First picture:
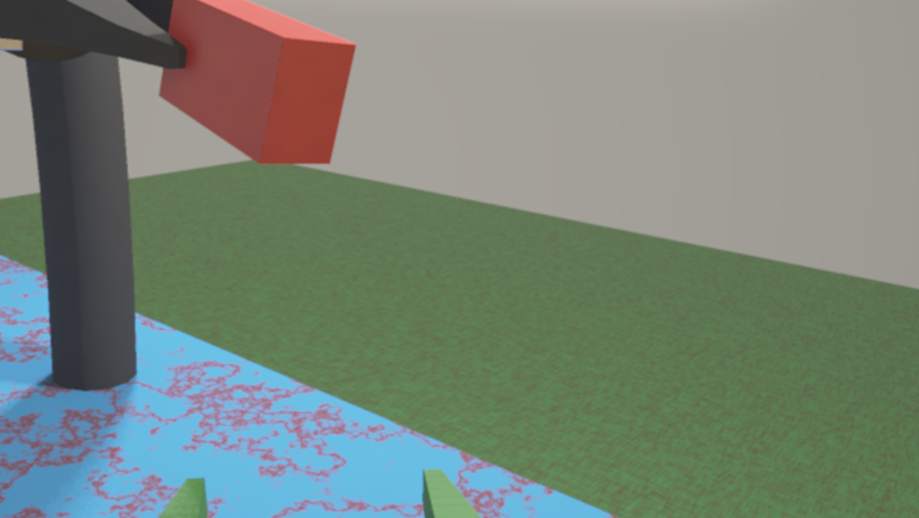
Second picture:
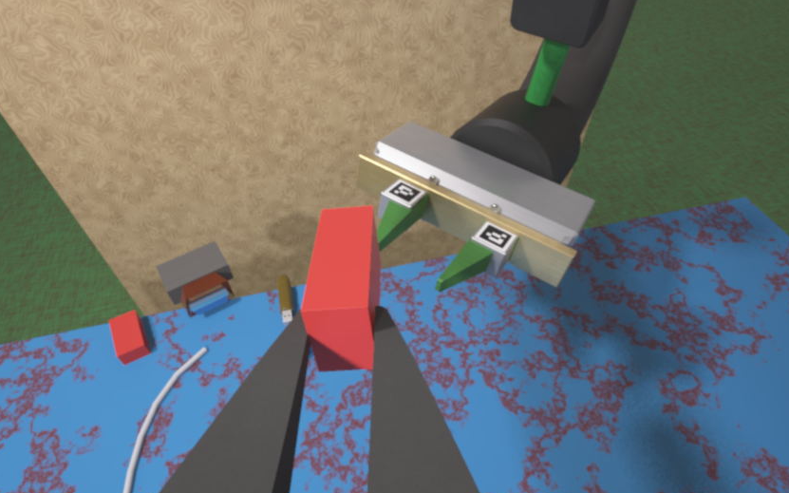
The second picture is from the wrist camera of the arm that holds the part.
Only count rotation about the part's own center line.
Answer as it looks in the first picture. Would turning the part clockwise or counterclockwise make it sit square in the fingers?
Counterclockwise
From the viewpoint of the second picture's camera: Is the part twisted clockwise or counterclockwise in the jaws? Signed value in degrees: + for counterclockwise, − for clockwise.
5
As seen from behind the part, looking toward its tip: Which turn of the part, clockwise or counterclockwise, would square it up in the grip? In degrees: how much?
Clockwise, 5°
